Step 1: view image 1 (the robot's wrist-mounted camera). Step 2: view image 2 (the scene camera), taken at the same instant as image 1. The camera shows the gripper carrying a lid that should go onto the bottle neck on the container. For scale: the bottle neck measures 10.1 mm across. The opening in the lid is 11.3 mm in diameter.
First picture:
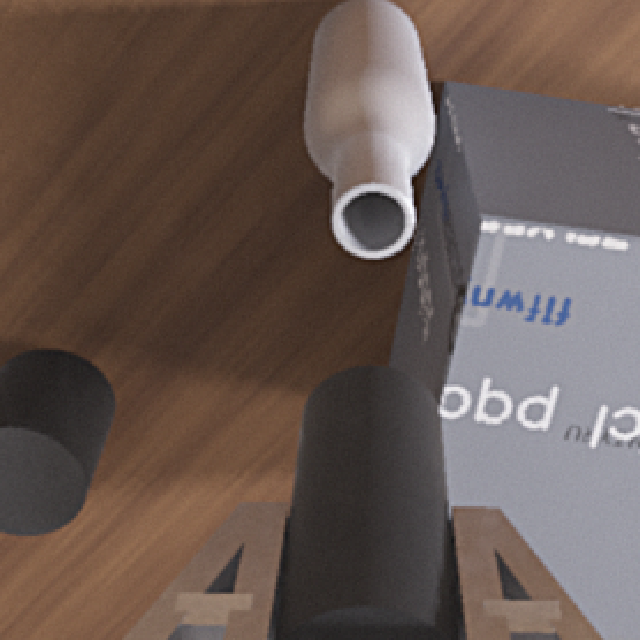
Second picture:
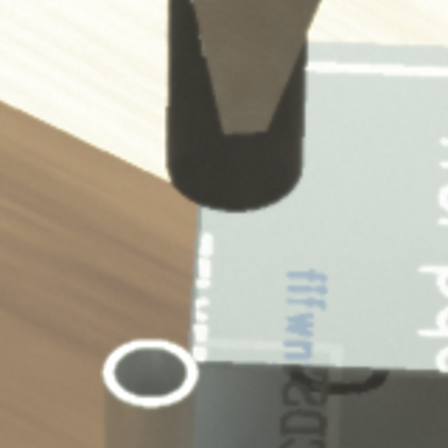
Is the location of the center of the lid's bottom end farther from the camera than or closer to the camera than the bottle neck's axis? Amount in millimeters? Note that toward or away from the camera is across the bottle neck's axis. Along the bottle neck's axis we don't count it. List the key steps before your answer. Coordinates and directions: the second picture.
The second picture: leading end at [234, 166], bottle neck at [150, 372]
The first picture: leading end at [371, 423], bottle neck at [373, 221]
Let g be the gap along the axis, d the offset away from the second picture's camera, and s the offset to the right in the second picture
s ≈ 8.5 mm
In the second picture it looks 21.2 mm out along the axis: 0.71 g + 0.7 d - 0.01 s = 21.2
In the first picture it looks -0.9 mm across the axis (right is positive): 0.99 d - 0.16 s = -0.9
Solving: g = 29.5 mm, d = 0.5 mm
Answer: Farther, 0.5 mm
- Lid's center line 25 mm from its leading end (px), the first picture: [367, 611]
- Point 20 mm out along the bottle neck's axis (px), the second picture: [151, 235]
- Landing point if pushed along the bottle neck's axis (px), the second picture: [229, 370]
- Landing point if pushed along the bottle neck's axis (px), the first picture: [367, 282]
